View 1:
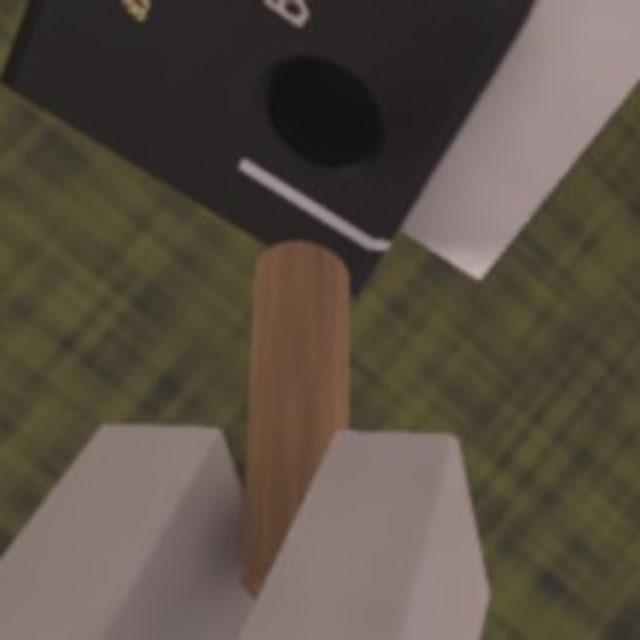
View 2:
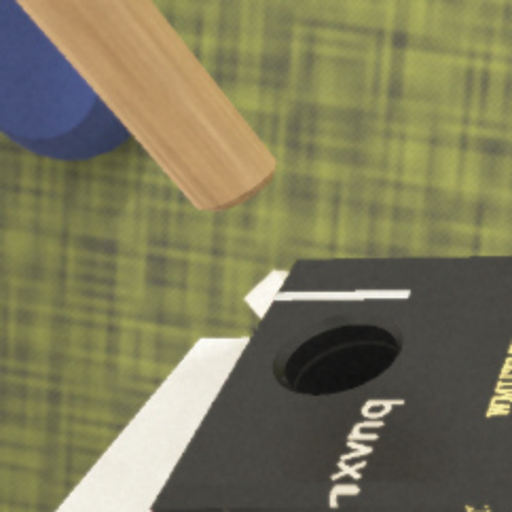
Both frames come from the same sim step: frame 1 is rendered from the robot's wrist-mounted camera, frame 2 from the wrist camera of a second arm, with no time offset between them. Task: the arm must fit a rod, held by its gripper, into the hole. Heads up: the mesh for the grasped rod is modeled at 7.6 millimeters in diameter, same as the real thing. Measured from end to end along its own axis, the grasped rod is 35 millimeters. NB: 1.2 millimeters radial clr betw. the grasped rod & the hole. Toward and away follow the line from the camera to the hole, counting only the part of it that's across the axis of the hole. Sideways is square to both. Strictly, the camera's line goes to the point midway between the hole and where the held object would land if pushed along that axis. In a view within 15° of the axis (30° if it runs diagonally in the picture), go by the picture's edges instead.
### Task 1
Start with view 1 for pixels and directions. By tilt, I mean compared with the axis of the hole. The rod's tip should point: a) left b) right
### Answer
b

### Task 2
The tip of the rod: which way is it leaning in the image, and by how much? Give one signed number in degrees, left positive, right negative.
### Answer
17°

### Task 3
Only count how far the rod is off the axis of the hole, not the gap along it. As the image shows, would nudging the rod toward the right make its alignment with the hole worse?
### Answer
Yes

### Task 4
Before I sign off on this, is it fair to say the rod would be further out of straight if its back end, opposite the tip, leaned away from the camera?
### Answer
Yes

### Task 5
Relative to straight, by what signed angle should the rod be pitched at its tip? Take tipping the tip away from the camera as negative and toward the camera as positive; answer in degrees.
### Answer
-2°

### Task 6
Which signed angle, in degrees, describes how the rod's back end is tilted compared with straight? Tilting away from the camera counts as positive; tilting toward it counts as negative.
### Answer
+2°

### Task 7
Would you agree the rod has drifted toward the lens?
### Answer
No

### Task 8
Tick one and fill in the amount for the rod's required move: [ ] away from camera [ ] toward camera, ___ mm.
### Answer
Toward camera, 5 mm
